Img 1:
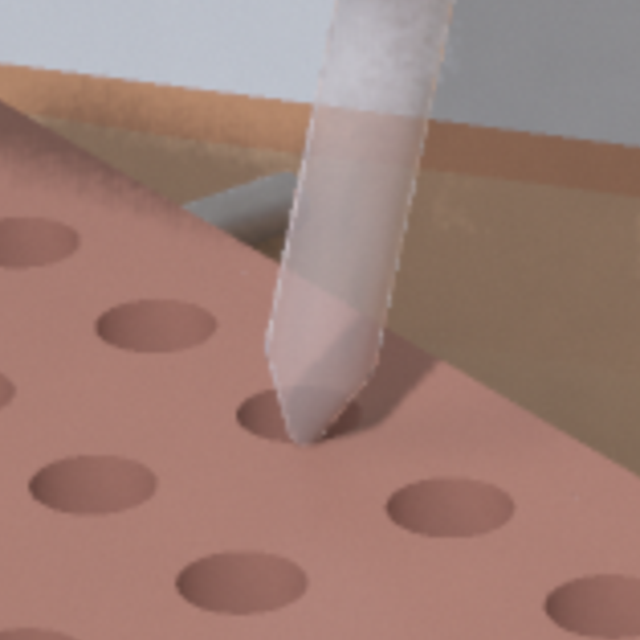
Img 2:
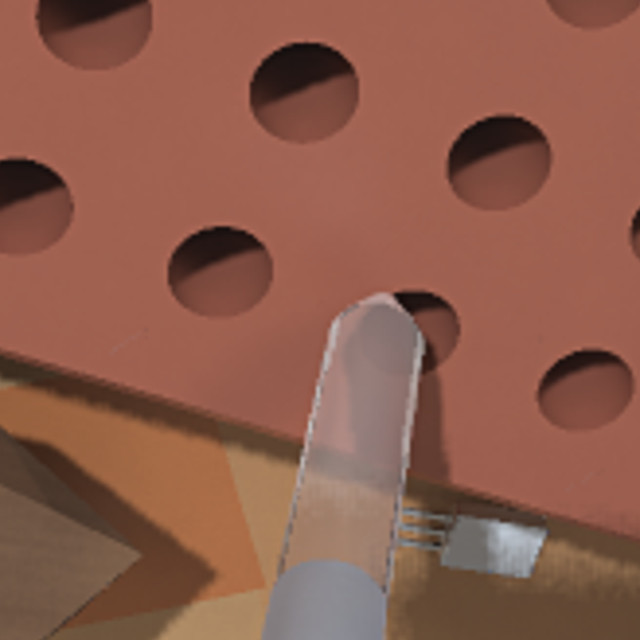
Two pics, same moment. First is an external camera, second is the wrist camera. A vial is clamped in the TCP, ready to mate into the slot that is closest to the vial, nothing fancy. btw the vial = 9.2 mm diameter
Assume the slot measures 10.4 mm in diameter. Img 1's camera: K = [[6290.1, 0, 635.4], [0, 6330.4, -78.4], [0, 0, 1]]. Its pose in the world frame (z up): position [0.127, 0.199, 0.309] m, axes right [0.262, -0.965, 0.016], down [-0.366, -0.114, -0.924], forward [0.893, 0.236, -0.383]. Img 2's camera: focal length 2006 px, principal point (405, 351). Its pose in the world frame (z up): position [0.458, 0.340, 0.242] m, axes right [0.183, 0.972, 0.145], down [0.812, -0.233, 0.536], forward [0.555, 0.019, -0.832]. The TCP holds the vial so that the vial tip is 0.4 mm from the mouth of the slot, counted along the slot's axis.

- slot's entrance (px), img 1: (299, 414)
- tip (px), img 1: (303, 437)
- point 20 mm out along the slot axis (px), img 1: (297, 193)
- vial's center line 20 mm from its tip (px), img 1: (345, 235)
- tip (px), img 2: (383, 302)
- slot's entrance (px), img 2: (409, 334)
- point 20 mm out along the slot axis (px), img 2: (441, 448)
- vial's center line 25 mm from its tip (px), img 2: (358, 438)
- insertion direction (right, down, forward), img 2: [-0.14, -0.54, 0.83]
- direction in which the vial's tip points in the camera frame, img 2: [0.08, -0.50, 0.86]
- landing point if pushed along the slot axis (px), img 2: (382, 299)
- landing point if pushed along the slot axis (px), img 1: (303, 442)
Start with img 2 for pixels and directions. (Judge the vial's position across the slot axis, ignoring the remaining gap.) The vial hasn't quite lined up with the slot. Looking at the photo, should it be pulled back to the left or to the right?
It should be pulled back to the right.
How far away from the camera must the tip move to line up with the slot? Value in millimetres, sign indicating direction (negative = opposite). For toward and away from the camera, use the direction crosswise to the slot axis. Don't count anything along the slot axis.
4.8
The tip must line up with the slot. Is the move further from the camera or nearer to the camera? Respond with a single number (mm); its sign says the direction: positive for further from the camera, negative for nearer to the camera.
4.8
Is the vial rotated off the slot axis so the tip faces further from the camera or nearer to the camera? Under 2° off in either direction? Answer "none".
further
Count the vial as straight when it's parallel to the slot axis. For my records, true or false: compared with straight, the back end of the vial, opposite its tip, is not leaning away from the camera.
True
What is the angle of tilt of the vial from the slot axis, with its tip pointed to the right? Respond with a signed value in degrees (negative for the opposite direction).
11.9
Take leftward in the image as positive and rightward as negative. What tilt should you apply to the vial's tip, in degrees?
11.9°
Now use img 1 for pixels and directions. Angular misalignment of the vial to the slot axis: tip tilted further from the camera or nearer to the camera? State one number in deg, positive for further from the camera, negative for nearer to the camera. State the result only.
8.3
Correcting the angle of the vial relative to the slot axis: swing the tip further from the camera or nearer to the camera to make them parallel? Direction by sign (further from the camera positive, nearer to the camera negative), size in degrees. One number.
-8.3
